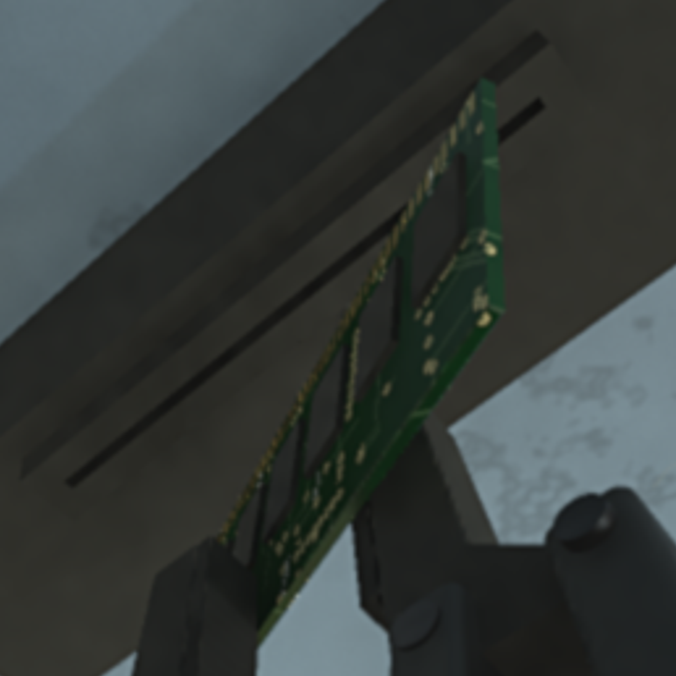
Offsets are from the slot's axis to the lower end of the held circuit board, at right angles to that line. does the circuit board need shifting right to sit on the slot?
no

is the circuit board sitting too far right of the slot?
yes

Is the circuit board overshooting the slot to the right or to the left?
right

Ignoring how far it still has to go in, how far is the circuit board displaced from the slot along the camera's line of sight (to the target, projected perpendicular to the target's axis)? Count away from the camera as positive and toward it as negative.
+2 mm

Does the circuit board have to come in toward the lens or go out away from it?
in

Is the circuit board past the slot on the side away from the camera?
Yes

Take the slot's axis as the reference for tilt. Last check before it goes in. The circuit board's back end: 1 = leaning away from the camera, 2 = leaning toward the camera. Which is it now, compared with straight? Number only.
1

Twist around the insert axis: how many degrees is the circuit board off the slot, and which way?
28.4°, counterclockwise

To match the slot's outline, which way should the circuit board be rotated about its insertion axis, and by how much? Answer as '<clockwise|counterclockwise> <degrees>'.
clockwise 28.4

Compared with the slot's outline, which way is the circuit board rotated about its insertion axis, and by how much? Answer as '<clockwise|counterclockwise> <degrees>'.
counterclockwise 28.4

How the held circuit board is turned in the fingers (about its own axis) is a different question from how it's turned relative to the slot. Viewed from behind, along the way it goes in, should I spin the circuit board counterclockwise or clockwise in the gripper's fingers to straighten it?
clockwise

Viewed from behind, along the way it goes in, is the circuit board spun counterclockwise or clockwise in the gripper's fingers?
counterclockwise

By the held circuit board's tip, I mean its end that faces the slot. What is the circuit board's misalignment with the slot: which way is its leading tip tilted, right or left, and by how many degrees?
Right, 14.3 degrees
